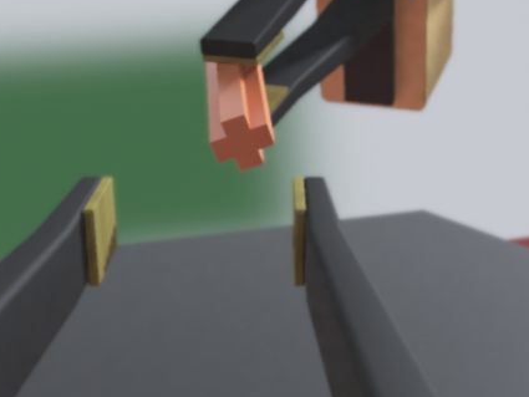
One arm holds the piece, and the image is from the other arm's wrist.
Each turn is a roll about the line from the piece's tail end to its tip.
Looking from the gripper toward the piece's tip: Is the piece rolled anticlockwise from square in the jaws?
No
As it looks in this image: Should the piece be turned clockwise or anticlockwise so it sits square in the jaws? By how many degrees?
14 deg clockwise
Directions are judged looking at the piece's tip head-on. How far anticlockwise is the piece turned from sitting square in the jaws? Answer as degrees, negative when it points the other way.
14
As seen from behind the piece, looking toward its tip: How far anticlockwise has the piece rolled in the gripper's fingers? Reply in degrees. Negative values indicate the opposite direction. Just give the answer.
-14
